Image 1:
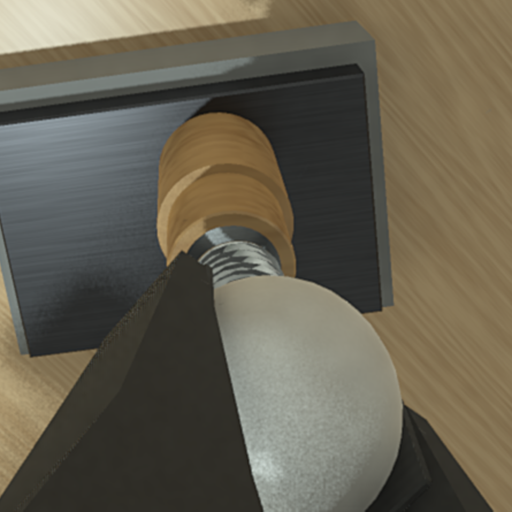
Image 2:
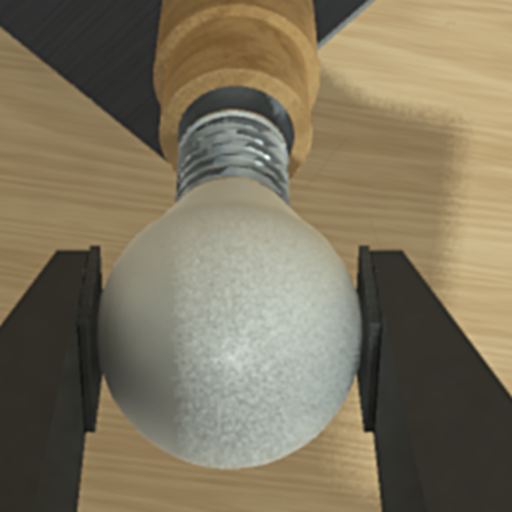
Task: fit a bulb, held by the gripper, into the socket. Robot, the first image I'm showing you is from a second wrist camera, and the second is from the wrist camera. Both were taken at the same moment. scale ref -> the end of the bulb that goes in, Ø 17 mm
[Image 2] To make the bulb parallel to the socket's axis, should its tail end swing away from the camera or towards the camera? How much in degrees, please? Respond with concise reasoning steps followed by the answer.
Leading end at [233, 150]
50 mm back along its center line: [227, 405]
If it were straight, that would be at [229, 377]
The difference has a component of 29.0 px away from the camera
At about 6.23 px/mm, that's 29.0 / 6.23 = 4.7 mm
Its tail end leans asin(4.7 / 50) = 5° that way, so its leading end points towards the camera
Final answer: 5° towards
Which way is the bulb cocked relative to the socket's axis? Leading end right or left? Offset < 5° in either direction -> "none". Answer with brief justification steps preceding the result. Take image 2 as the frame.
Leading end at [233, 150]
50 mm back along its center line: [227, 405]
If it were straight, that would be at [229, 377]
The difference has a component of 1.6 px left
At about 8.3 px/mm, that's 1.6 / 8.3 = 0.2 mm
Its tail end leans asin(0.2 / 50) = 0° that way
Final answer: none
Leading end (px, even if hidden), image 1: [235, 282]
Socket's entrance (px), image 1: [231, 270]
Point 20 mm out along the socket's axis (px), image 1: [240, 332]
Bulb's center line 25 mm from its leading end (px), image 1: [257, 355]
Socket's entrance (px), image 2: [235, 136]
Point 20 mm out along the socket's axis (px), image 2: [234, 211]
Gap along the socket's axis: 3.9 mm
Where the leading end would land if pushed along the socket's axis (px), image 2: [233, 137]
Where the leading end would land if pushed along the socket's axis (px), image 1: [233, 271]
